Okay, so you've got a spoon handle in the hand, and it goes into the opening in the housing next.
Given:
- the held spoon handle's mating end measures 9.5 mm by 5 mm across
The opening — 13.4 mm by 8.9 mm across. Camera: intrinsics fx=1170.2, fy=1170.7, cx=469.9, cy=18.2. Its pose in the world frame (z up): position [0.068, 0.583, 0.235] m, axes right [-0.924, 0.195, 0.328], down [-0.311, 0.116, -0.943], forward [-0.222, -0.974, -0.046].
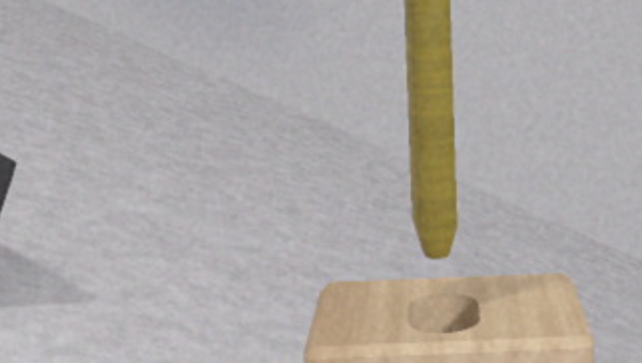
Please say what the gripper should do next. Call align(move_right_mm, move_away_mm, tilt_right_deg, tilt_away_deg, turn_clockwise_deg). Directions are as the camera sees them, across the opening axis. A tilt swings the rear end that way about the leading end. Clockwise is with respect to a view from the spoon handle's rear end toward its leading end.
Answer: align(0.8, -3.8, 0, 0, 10)
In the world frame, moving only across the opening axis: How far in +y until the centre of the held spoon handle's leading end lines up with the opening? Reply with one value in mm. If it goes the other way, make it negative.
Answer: 4
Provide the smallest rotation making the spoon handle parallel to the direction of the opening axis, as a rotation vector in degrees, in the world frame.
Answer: [0, 0, 0]
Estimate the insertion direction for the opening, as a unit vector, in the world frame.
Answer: [-0.36, 0.00, -0.93]
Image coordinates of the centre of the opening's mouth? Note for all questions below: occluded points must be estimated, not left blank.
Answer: [443, 312]
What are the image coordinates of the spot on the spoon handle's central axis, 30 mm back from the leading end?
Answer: [427, 18]
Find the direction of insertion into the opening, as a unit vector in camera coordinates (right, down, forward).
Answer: [0.03, 0.99, 0.12]
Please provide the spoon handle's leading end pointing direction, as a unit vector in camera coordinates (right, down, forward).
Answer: [0.03, 0.99, 0.12]
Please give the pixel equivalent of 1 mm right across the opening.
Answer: 8.0
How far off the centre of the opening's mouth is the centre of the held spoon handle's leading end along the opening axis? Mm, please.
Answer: 7 mm
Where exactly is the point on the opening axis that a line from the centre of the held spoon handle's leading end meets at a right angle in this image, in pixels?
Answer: [441, 261]
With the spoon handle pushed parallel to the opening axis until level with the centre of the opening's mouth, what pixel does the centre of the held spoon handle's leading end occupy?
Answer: [436, 301]
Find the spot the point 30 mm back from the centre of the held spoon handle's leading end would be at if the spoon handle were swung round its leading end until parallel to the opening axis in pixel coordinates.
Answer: [427, 18]
